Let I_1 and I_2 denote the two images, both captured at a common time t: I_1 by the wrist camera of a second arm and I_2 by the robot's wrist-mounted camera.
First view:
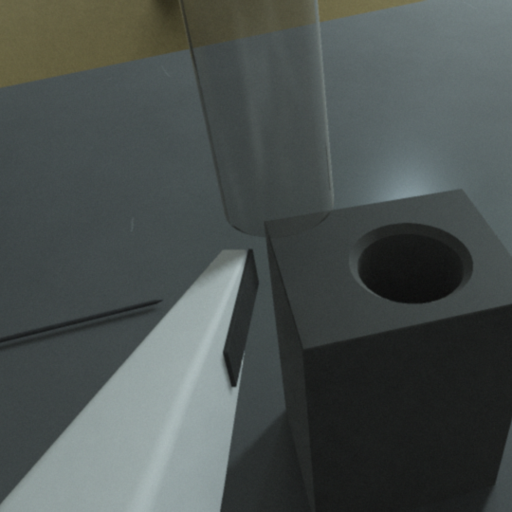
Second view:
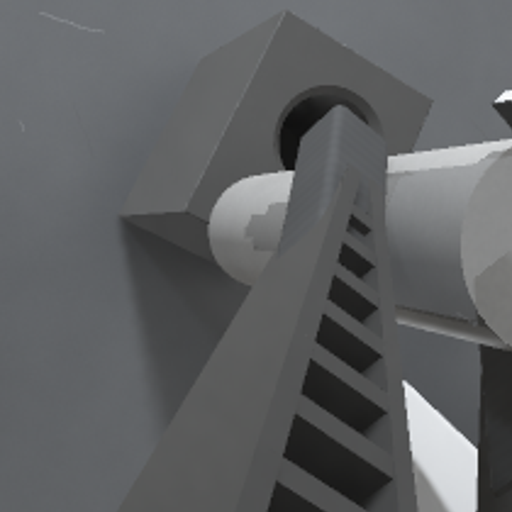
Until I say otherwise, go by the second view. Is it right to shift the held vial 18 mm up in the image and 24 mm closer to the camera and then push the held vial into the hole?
Not yet. That move goes the wrong way. Swing the held vial's tail end 3° farther from the camera, pivoting on its tip. Shift the held vial 18 mm up in the image and 24 mm farther from the camera. Then push it straight in.
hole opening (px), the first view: (410, 260)
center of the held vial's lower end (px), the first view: (280, 208)
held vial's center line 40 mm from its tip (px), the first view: (253, 28)
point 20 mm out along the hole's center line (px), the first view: (415, 190)
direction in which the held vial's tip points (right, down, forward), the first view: [0.03, 0.78, 0.62]
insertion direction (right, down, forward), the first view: [-0.02, 0.77, 0.64]
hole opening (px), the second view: (331, 144)
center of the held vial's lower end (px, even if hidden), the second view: (262, 230)
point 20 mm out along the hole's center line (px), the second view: (365, 137)
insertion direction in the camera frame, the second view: [-0.46, 0.08, 0.88]
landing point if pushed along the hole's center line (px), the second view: (244, 230)
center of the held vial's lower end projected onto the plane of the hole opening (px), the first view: (284, 254)

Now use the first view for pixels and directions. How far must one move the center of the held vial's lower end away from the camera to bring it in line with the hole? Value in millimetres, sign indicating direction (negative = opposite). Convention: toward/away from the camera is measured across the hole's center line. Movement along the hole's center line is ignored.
-3

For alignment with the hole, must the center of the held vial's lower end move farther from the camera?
no
